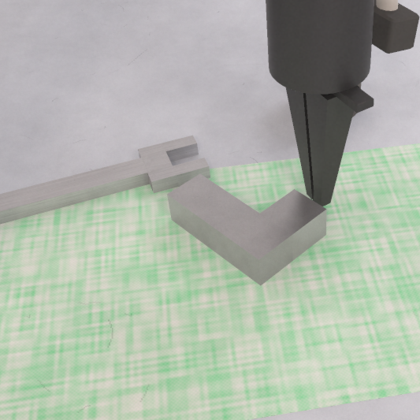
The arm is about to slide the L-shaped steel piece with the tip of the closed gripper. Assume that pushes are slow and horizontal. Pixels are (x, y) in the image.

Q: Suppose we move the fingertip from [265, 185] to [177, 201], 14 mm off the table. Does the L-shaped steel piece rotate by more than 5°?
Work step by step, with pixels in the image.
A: In the image, it goes mostly left.
The center of mass is at [246, 226].
The push's line passes above the center of mass.
Pushing left, above the center of mass, turns it counterclockwise.
Answer: Yes
